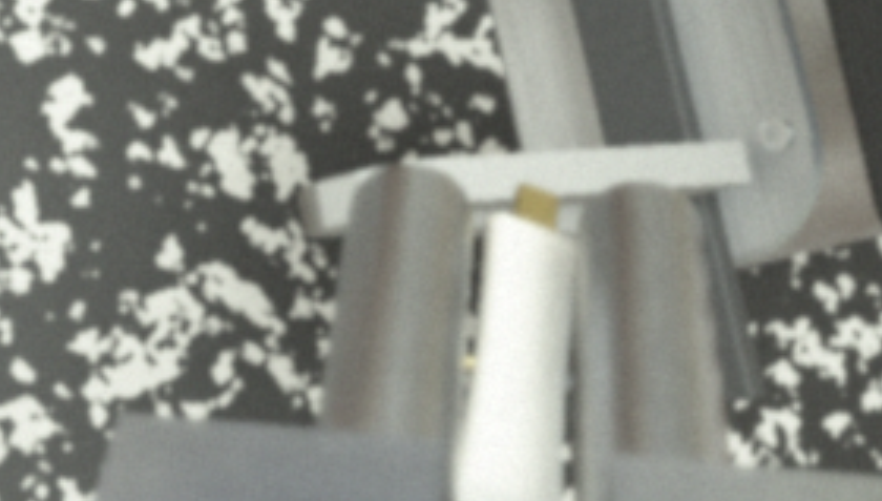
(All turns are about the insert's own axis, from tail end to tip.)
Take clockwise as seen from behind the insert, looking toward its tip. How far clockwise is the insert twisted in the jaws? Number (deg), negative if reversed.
17
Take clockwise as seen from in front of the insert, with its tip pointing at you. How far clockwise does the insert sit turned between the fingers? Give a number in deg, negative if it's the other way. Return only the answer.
-17
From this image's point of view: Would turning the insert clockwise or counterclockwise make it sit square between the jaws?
counterclockwise
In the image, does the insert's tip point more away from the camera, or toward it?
away
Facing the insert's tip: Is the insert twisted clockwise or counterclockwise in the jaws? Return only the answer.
counterclockwise
